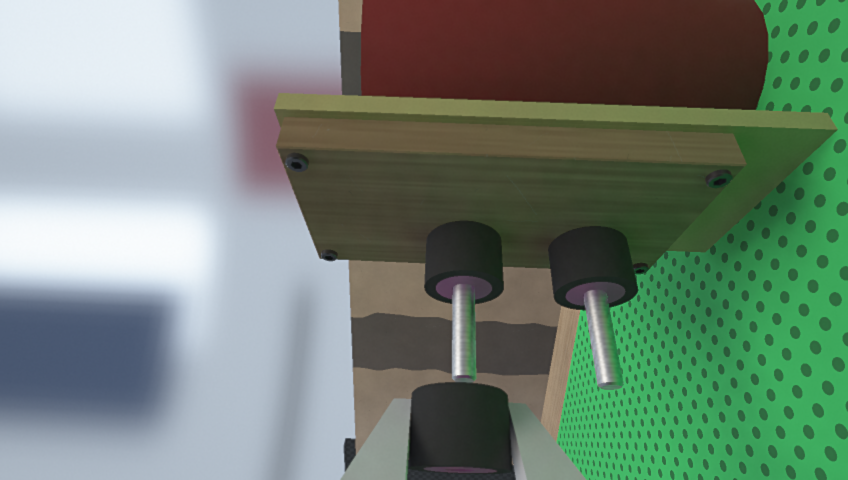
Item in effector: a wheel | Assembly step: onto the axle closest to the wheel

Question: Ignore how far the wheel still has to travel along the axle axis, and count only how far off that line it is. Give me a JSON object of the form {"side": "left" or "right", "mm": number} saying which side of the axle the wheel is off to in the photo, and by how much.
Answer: {"side": "left", "mm": 1.5}
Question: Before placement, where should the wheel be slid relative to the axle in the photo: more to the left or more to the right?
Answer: It should be slid more to the right.
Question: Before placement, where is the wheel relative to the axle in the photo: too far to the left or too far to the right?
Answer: It's too far to the left.
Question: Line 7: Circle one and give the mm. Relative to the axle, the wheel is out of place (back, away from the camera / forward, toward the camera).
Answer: Forward, toward the camera, 8.4 mm
